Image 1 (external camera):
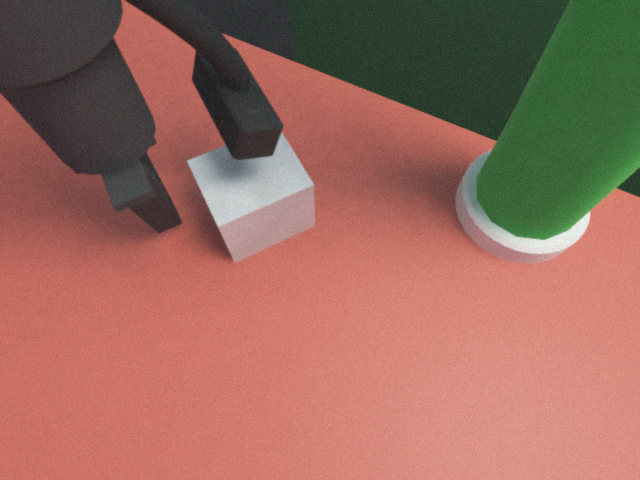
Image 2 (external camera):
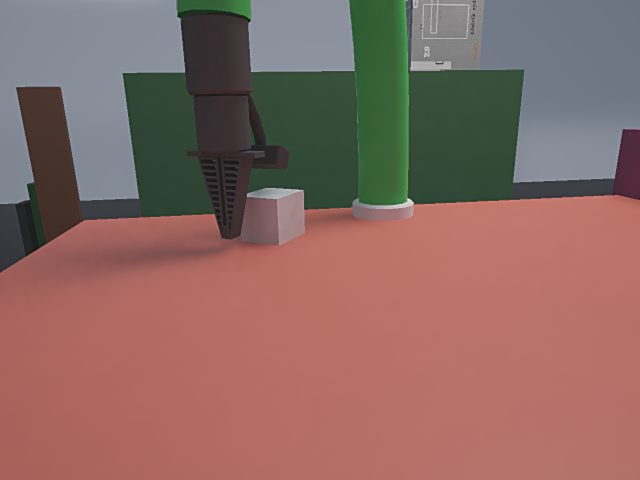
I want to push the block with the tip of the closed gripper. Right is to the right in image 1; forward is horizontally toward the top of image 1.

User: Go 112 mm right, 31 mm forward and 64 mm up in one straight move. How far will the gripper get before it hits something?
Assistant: About 25 mm
